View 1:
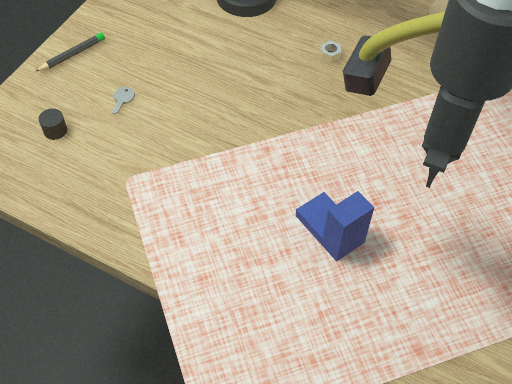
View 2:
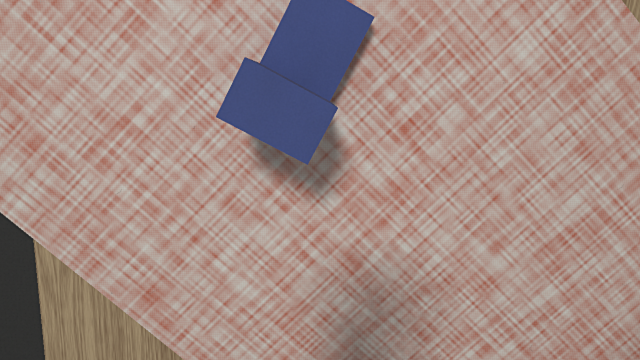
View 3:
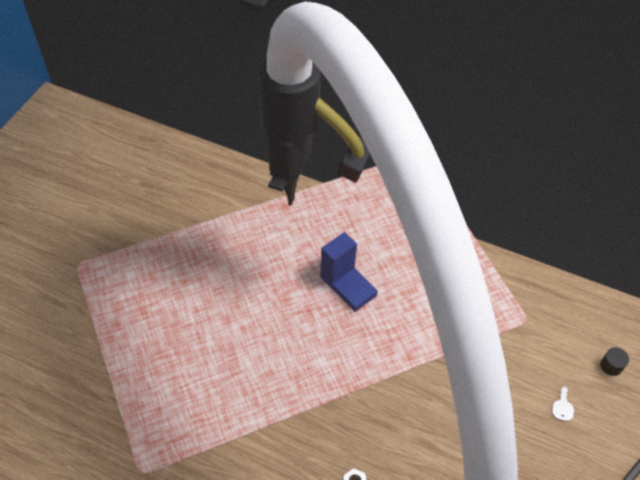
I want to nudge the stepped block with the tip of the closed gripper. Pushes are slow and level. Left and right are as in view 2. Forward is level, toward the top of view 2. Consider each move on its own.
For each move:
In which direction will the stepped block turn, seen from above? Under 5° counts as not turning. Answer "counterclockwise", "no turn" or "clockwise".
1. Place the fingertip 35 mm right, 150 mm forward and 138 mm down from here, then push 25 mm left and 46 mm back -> no turn
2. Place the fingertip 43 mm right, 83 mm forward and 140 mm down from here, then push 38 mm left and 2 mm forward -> counterclockwise
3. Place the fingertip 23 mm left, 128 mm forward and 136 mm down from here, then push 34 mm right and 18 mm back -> clockwise
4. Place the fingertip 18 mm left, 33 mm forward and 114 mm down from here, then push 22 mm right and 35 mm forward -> counterclockwise
